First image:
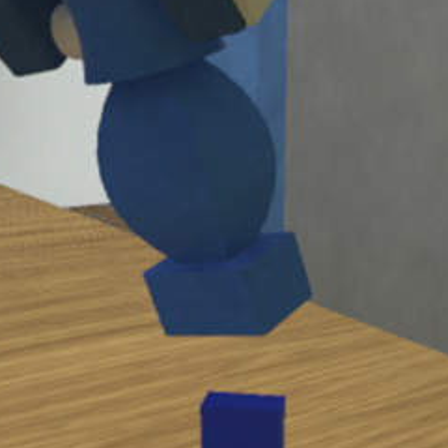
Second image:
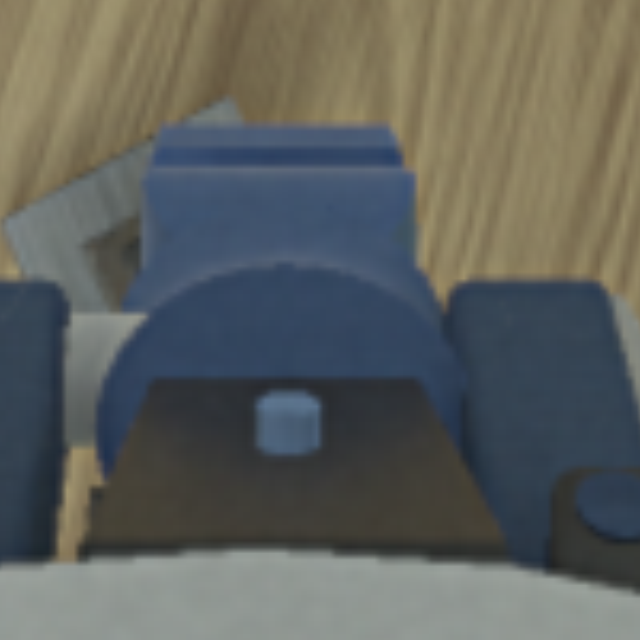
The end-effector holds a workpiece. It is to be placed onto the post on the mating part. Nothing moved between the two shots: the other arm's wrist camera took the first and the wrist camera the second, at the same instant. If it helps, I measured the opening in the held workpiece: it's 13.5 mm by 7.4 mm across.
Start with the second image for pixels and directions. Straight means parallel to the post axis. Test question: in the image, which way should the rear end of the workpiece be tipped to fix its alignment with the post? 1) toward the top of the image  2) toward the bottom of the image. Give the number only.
1

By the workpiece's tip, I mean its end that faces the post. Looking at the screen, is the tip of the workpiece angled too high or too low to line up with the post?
Too high

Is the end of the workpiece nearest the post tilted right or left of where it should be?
right

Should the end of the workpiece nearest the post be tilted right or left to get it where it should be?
left

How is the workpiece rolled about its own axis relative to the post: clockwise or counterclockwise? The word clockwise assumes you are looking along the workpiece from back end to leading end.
clockwise

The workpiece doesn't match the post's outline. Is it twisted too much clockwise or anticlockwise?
clockwise

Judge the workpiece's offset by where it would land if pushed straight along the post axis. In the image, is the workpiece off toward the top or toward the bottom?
Top
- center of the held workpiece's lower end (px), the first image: (239, 316)
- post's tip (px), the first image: (243, 400)
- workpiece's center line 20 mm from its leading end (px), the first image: (199, 195)
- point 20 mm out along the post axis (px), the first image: (243, 276)
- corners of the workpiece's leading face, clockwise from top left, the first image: (162, 337), (215, 297), (315, 294), (265, 337)
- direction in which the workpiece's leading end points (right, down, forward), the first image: [0.24, 0.86, 0.45]
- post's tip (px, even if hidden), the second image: (301, 271)
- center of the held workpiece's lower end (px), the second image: (276, 209)
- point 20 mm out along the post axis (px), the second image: (358, 277)
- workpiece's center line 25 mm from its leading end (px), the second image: (279, 288)
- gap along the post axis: 12 mm
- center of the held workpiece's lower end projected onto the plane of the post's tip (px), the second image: (248, 209)
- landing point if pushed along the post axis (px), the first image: (239, 383)

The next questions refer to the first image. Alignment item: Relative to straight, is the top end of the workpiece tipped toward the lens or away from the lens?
The top end is tipped 3° toward the lens.

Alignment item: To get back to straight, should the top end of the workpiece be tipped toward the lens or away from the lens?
The top end should be tipped 3° away from the lens.

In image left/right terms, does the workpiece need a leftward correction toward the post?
No

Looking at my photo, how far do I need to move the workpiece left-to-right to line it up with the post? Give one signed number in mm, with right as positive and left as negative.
+1 mm
